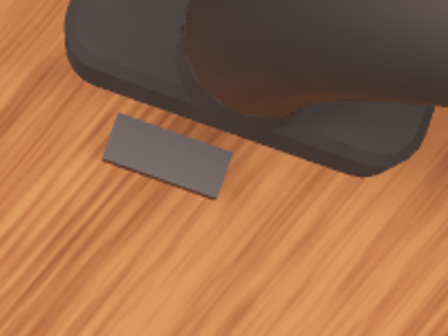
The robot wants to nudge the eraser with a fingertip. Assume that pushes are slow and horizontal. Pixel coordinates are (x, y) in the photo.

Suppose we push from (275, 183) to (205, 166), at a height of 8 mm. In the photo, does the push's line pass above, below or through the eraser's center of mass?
Through it

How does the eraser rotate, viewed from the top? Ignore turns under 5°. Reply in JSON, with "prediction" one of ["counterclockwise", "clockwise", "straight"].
{"prediction": "straight"}
